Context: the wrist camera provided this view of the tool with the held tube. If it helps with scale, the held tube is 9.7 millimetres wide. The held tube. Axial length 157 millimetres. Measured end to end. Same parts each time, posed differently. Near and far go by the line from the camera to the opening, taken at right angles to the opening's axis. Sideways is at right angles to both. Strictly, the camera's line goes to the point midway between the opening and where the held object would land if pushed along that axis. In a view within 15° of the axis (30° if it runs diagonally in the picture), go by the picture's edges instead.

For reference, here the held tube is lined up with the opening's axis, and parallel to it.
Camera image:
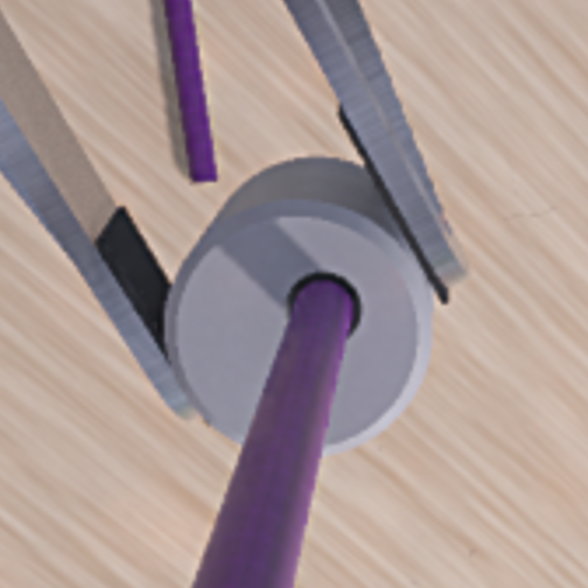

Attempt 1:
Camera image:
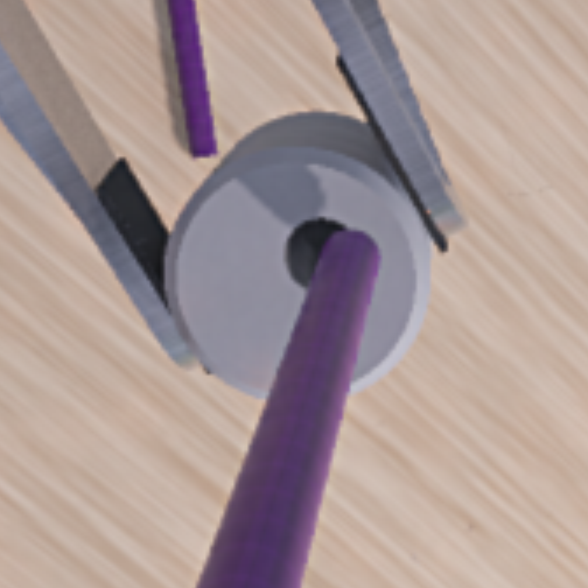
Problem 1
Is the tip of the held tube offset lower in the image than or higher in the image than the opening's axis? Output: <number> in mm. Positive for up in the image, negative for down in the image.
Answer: +0.6

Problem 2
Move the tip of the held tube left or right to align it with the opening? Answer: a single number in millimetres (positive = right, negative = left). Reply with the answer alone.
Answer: -5.1

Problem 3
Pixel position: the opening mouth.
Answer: (322,255)

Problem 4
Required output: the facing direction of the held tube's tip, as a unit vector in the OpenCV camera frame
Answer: [0.01, -0.26, 0.96]

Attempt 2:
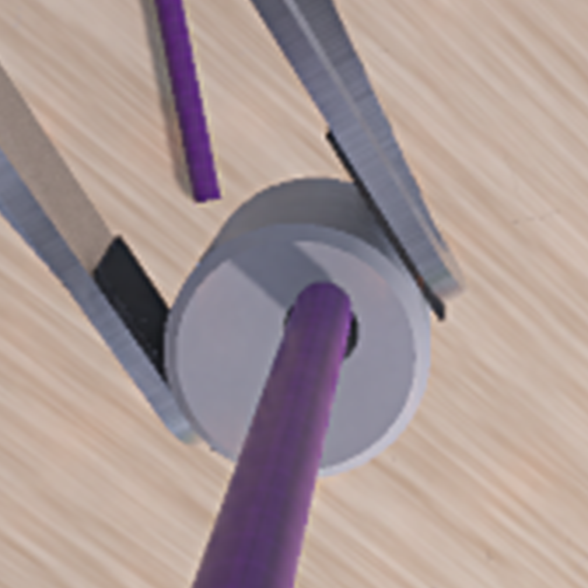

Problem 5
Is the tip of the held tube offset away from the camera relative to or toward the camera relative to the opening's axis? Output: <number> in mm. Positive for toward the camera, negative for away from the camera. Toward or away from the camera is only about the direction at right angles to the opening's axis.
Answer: +4.1

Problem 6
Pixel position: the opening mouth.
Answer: (320,331)

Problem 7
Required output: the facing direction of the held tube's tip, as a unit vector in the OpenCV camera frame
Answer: [-0.02, -0.20, 0.98]

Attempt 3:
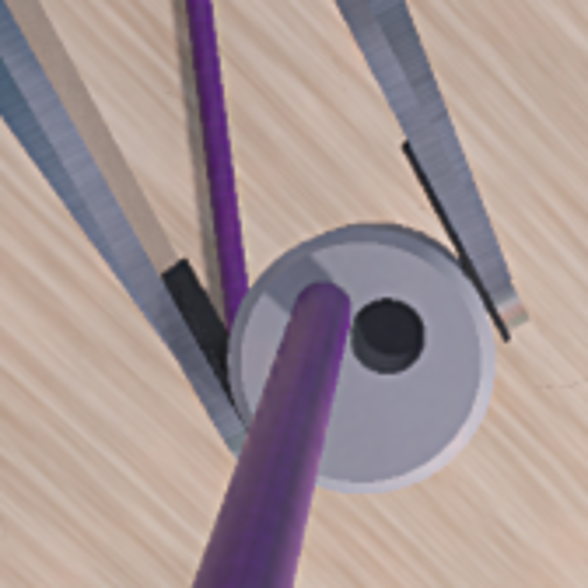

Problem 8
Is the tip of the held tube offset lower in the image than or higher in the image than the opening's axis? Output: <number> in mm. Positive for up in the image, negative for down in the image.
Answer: +4.6

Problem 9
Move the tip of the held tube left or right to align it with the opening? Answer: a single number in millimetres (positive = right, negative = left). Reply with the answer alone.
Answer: +10.6

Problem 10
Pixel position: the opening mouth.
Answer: (387,336)

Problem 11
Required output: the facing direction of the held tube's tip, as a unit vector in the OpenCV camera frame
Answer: [-0.02, -0.20, 0.98]

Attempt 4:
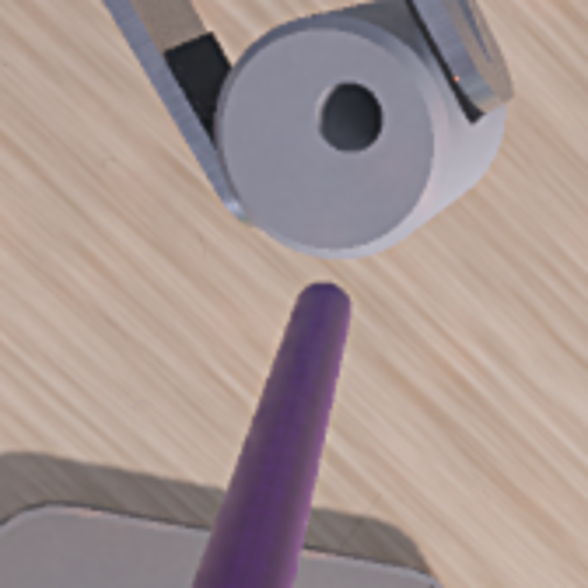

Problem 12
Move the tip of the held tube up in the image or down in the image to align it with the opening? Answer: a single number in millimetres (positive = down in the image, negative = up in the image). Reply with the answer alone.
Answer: -26.0

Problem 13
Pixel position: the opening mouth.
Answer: (349,117)

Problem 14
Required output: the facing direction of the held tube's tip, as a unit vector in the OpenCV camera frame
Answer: [-0.02, -0.20, 0.98]

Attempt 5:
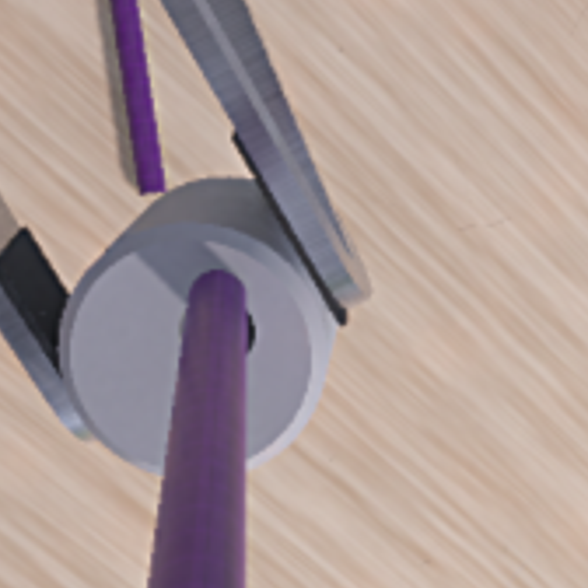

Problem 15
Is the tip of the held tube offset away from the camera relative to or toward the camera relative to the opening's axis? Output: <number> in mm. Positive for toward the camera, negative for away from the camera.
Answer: +5.5

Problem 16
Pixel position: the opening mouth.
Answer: (216,332)

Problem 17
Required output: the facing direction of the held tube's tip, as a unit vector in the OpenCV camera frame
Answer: [-0.14, -0.22, 0.97]

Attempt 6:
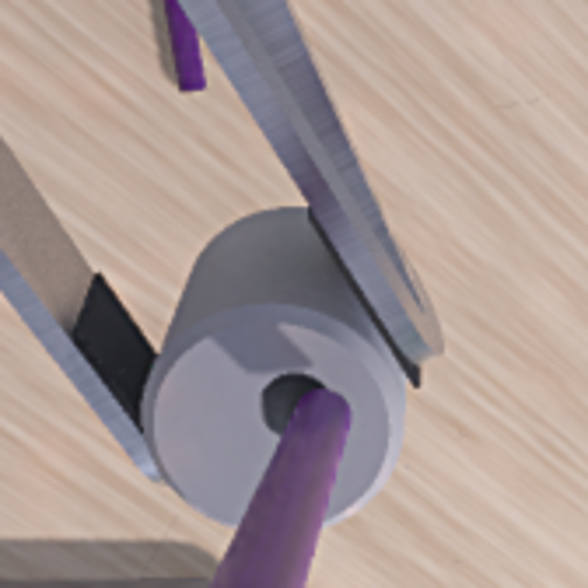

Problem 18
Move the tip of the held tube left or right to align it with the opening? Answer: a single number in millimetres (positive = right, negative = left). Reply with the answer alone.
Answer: -4.7

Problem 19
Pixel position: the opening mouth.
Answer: (296,406)

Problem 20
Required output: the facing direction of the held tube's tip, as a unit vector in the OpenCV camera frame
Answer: [-0.02, -0.07, 1.00]
